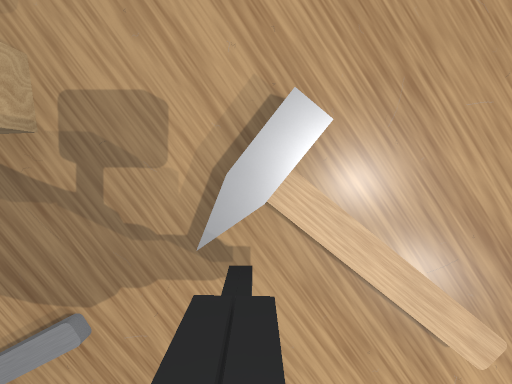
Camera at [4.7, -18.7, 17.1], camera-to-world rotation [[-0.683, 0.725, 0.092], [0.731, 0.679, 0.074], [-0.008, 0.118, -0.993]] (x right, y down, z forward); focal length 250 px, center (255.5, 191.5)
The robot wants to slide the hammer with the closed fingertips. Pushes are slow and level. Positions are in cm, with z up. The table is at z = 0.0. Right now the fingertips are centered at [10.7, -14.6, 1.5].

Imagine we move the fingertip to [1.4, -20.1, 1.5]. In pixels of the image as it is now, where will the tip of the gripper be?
[278, 106]

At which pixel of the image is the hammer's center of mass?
[276, 175]

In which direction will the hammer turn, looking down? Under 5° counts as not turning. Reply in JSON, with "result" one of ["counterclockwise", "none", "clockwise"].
{"result": "clockwise"}

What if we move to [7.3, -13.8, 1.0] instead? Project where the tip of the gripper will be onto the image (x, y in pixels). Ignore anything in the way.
[284, 242]

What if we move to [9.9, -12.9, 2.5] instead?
[267, 289]
